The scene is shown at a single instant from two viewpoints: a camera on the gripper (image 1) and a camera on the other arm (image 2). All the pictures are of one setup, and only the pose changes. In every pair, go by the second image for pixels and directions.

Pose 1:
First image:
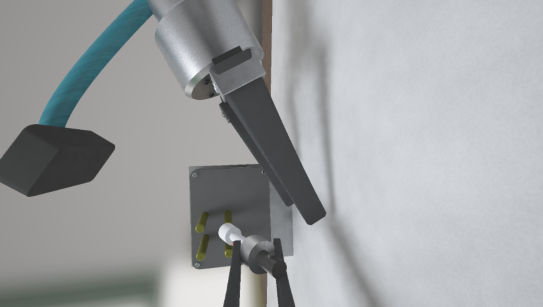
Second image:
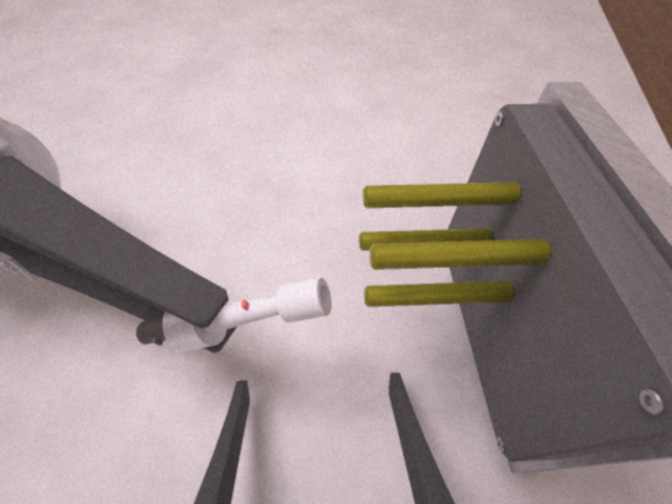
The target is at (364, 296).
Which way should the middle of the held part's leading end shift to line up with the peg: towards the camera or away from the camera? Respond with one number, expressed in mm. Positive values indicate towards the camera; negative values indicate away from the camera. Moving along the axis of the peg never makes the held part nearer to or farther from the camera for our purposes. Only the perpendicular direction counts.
-1
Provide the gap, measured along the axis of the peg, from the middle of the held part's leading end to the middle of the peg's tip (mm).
13

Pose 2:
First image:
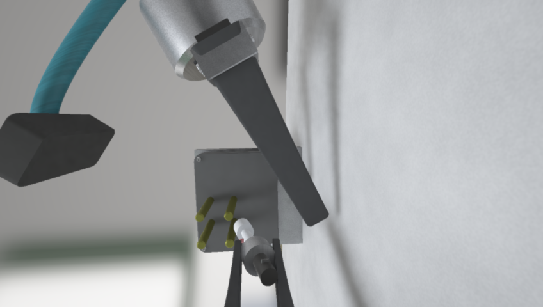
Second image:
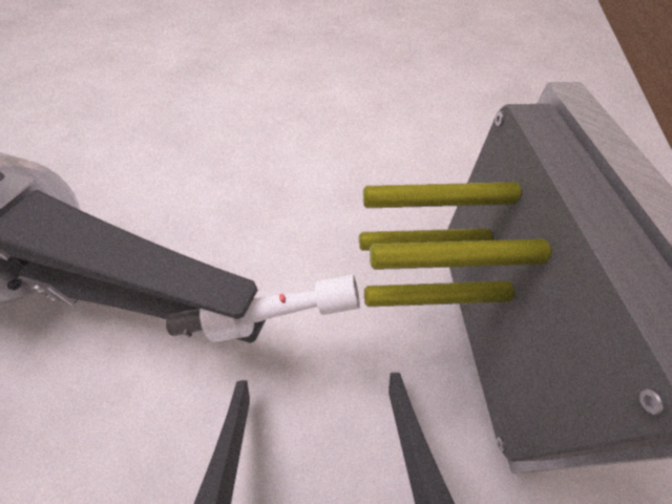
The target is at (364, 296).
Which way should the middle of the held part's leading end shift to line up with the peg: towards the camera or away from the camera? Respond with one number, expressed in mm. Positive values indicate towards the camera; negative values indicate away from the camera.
13
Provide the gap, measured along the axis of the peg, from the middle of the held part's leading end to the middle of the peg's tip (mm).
2

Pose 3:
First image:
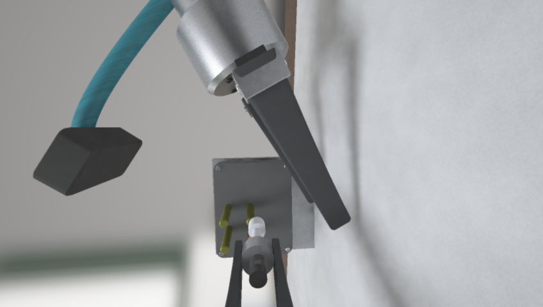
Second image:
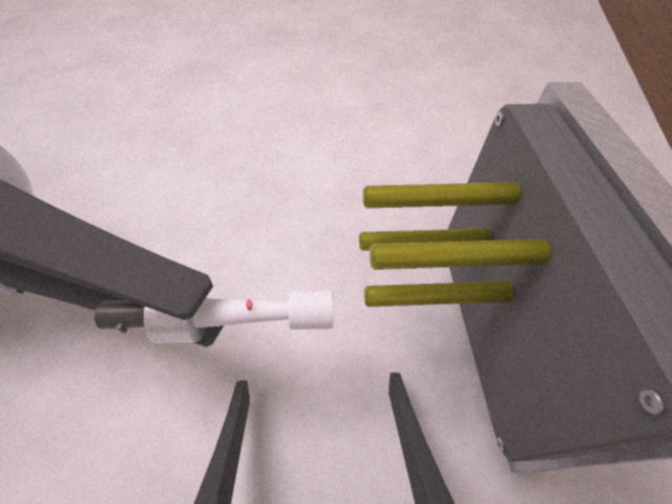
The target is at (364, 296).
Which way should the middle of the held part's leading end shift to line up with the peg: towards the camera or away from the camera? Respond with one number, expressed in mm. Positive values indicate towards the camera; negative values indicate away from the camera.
3
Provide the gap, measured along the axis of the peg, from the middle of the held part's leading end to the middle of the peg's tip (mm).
11

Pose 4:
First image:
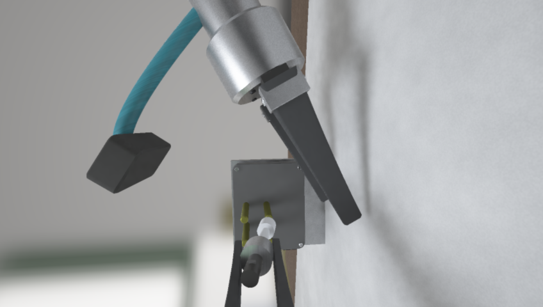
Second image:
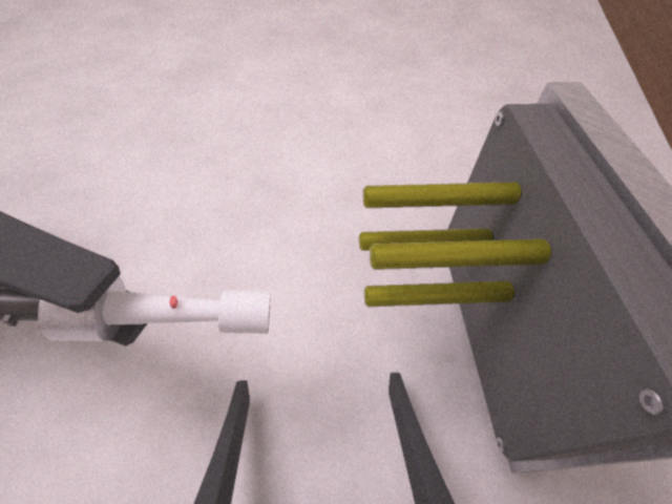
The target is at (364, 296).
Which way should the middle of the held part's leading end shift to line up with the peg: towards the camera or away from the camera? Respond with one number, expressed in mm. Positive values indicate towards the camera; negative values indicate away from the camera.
-5
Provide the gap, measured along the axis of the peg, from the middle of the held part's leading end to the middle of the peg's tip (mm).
30

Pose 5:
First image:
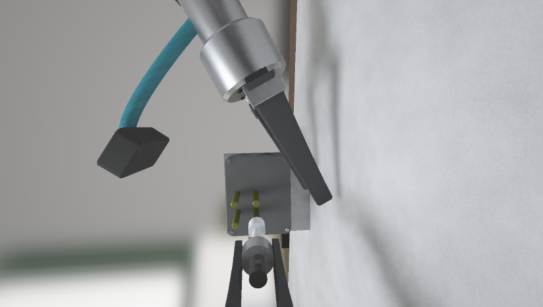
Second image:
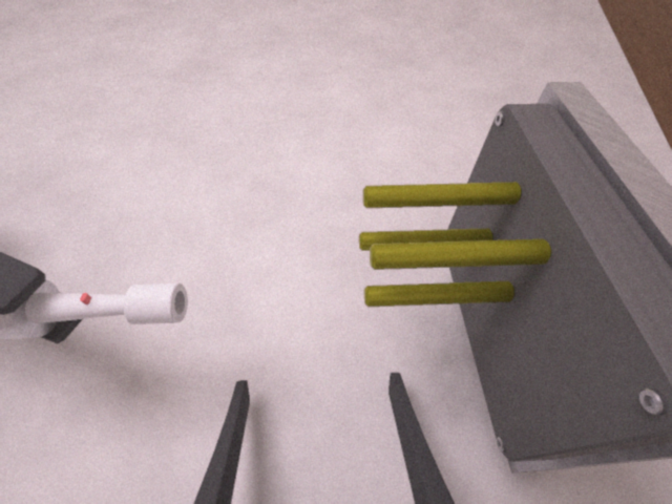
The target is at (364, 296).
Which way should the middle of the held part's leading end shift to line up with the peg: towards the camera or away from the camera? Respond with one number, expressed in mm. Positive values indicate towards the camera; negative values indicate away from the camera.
0
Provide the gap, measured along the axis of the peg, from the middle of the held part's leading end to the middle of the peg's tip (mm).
59

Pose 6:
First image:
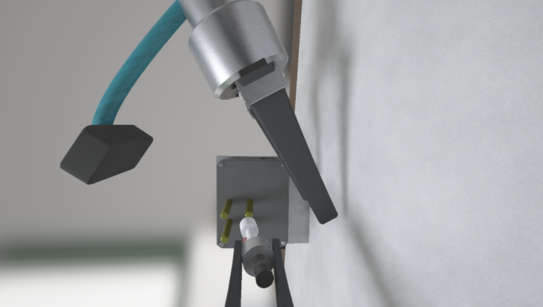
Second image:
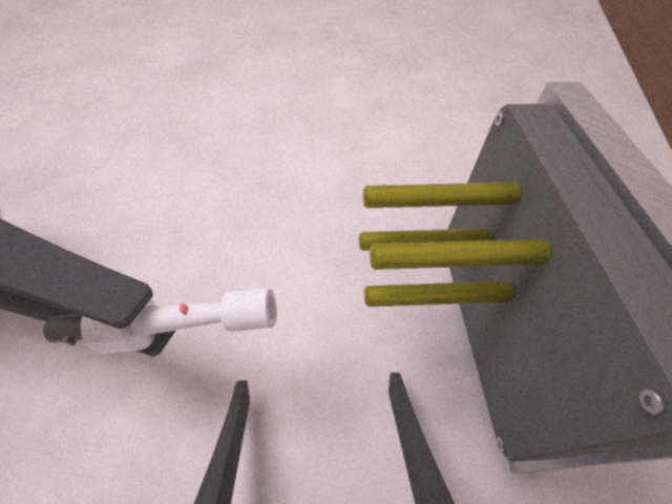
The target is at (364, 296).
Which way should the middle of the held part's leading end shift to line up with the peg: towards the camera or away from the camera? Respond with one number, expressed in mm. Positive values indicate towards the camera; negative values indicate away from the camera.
-2
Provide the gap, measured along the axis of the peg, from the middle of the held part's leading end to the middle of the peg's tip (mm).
30
